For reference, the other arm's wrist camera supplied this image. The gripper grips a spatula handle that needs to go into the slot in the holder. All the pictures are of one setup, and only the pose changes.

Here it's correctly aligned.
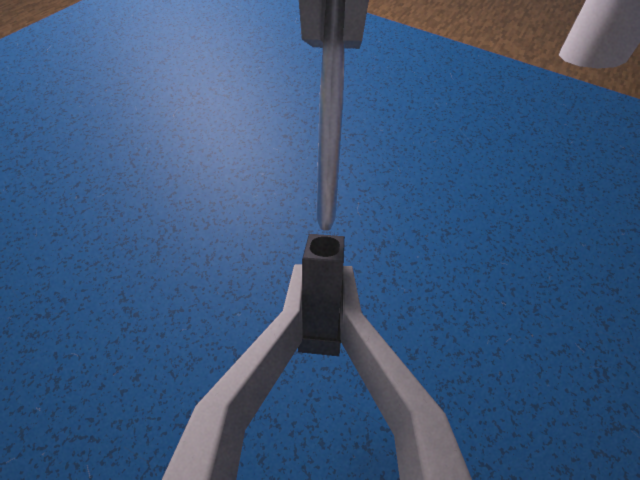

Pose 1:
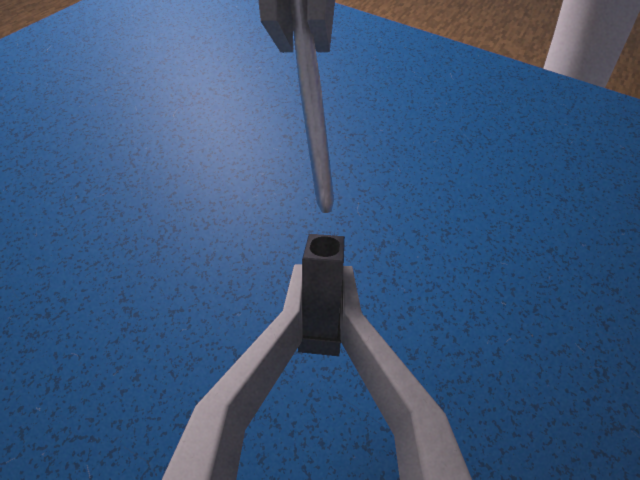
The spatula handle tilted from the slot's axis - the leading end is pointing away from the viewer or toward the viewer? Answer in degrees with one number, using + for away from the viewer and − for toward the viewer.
-0.5

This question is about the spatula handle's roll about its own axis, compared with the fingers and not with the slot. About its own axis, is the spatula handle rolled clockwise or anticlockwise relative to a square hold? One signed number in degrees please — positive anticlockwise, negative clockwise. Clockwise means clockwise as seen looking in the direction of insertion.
5.1

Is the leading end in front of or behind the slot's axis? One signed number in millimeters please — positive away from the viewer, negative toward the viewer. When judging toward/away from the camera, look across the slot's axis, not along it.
8

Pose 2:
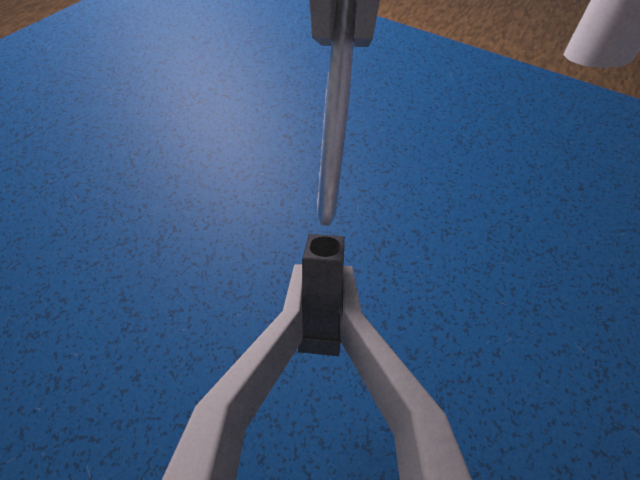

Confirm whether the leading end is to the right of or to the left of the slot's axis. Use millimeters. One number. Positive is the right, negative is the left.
0

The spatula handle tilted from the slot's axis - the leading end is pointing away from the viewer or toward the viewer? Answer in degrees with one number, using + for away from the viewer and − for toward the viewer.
0.5

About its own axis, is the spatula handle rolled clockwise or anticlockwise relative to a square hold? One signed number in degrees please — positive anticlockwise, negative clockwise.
8.6

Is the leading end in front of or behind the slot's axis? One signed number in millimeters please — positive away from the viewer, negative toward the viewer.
2
